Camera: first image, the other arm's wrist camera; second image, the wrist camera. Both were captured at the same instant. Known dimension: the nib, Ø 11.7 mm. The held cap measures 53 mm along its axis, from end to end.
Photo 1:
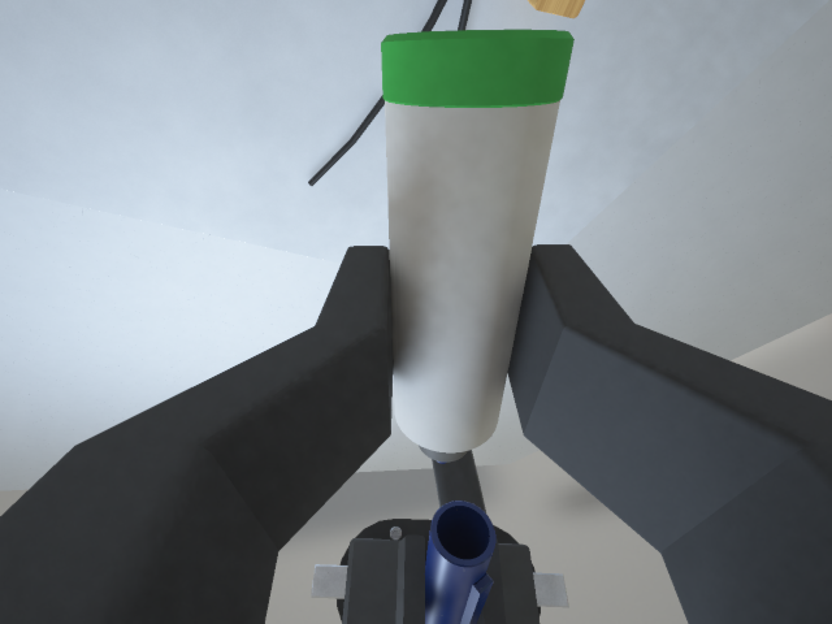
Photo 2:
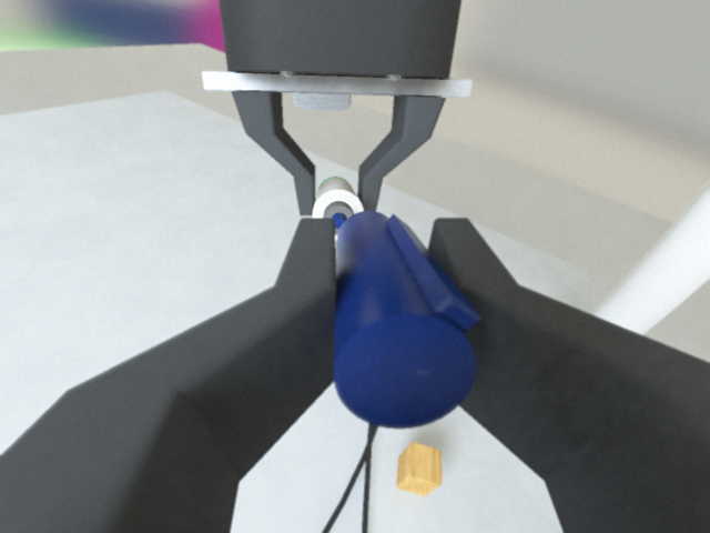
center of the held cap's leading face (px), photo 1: (463, 531)
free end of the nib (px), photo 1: (442, 456)
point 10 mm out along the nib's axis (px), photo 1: (440, 484)
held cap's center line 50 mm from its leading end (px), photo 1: (445, 606)
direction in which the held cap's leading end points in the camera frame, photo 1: [0.02, -0.80, -0.59]
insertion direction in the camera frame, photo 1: [-0.01, -0.82, -0.57]
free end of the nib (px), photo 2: (339, 224)
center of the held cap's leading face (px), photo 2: (367, 241)
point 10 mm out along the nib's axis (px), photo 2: (340, 230)
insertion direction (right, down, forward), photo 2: [-0.04, -0.36, 0.93]
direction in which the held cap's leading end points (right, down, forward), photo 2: [-0.01, -0.39, 0.92]
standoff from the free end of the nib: 27.4 mm
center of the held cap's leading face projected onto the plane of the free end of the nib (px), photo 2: (358, 219)
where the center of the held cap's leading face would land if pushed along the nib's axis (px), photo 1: (473, 462)
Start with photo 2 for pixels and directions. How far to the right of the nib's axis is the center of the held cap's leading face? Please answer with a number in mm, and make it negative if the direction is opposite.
6.4
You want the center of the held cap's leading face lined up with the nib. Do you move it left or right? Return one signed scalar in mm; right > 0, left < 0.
-6.4
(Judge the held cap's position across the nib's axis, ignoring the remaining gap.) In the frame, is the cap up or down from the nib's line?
It's up from the line in the frame.
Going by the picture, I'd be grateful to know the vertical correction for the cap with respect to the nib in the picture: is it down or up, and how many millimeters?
Down, 1.4 mm
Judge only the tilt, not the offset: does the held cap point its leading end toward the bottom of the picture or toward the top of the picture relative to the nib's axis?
up
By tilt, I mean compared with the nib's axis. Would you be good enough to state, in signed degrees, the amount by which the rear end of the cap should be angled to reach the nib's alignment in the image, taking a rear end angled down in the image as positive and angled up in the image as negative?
-2°
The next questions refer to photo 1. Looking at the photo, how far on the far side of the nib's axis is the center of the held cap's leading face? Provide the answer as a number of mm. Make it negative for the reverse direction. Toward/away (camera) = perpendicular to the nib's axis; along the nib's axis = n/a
-0.2
